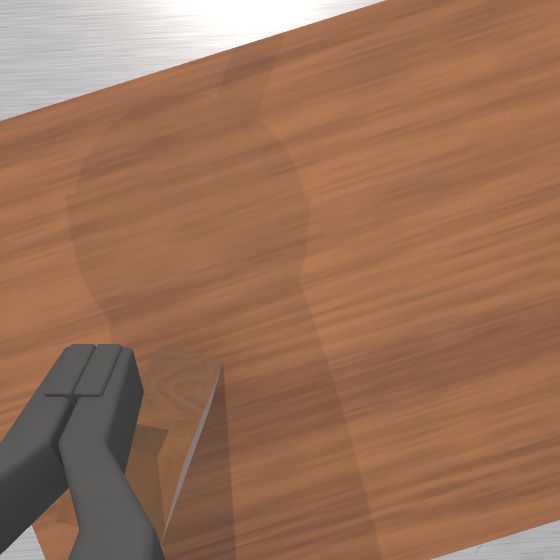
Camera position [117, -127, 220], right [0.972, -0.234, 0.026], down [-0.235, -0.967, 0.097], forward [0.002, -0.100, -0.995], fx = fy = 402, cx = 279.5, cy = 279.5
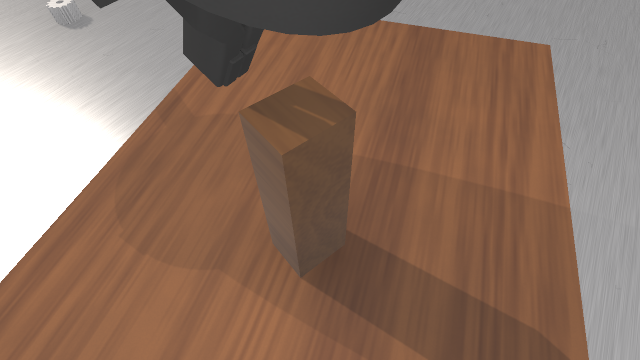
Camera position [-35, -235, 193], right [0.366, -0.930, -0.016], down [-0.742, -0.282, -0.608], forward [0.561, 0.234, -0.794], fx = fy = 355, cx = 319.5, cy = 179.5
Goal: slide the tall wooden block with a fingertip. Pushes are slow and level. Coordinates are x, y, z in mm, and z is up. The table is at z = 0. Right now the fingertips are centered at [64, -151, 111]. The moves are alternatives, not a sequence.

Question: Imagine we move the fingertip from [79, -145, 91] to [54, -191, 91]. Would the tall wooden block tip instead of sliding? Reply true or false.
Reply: true

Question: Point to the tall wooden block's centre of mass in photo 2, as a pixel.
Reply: [304, 193]

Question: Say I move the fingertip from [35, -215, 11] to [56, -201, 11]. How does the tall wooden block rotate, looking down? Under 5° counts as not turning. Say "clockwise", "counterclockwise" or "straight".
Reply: counterclockwise
